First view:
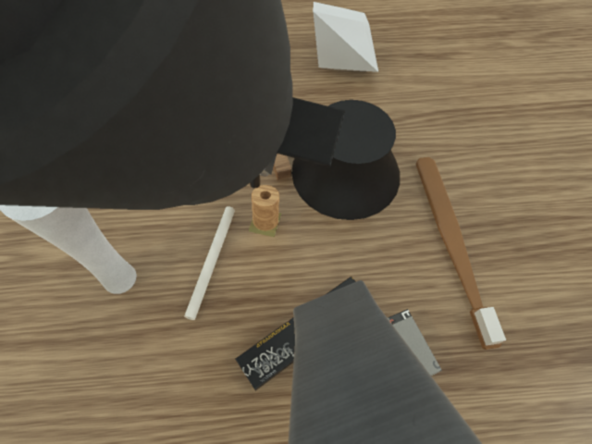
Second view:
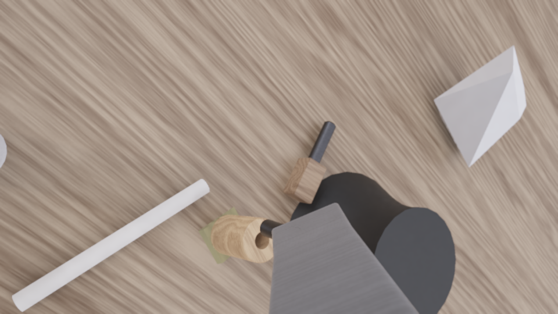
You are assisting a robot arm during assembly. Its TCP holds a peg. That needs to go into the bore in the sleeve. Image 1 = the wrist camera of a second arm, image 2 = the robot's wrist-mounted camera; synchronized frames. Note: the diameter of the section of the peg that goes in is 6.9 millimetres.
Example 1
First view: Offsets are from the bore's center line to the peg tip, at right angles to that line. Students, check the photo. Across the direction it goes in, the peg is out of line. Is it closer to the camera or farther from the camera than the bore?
Farther
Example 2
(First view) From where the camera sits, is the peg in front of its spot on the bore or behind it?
behind
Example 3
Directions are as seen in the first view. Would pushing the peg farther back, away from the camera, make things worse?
Yes
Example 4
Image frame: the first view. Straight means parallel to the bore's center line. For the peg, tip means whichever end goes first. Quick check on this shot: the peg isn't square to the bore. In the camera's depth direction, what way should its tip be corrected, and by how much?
Toward the camera, 8°
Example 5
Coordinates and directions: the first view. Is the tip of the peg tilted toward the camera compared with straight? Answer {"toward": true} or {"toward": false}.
{"toward": false}
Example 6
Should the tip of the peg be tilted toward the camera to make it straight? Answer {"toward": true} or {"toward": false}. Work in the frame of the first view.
{"toward": true}
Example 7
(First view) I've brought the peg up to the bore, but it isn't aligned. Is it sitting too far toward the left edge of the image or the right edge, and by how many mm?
The left edge, 6.7 mm
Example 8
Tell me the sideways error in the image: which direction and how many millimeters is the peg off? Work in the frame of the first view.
Left, 6.7 mm
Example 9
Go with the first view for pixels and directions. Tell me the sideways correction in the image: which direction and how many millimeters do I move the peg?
Right, 6.7 mm
